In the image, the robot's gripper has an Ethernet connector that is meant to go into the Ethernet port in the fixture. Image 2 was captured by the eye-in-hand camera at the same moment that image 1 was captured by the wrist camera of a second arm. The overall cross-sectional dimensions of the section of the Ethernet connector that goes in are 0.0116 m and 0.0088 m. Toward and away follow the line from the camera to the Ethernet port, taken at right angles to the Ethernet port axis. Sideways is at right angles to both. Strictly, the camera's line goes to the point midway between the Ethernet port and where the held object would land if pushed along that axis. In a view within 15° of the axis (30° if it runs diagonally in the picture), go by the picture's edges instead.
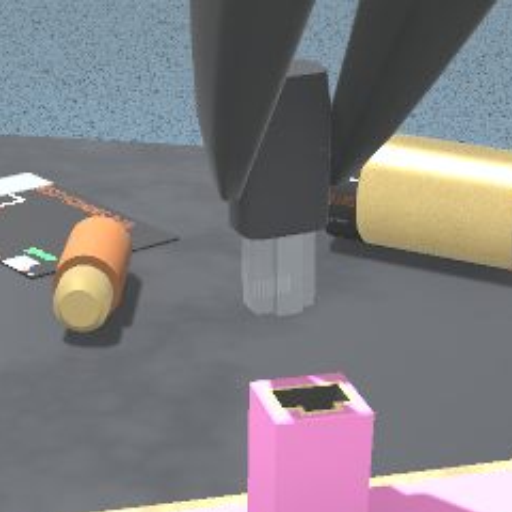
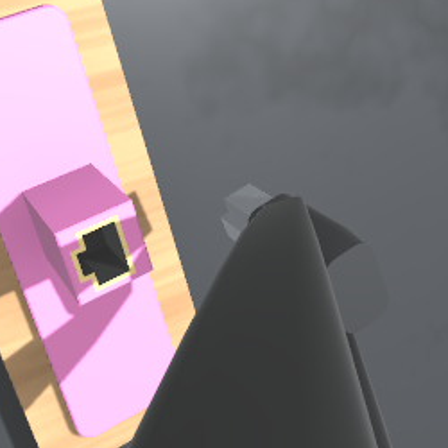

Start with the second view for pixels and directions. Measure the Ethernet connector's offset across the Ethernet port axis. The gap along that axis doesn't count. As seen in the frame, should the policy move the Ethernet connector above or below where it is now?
Below
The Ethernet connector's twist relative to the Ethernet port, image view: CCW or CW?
CCW
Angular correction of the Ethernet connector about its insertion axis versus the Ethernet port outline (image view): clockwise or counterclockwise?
clockwise
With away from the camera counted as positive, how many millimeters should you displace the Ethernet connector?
-16.3 mm
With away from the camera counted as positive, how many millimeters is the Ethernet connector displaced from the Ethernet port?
16.3 mm
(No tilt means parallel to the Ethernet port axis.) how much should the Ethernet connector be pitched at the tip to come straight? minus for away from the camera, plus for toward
+2°
